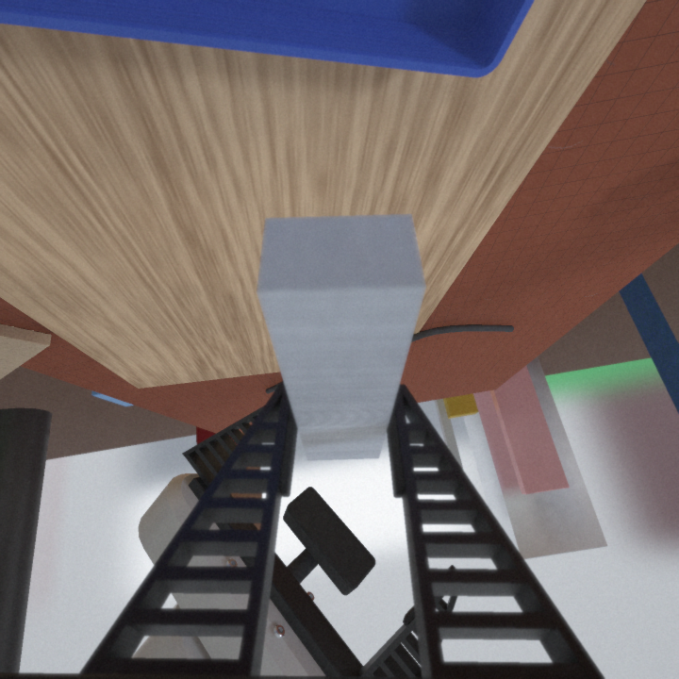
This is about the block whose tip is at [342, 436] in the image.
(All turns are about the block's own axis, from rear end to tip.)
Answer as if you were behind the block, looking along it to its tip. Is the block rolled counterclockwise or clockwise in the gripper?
counterclockwise
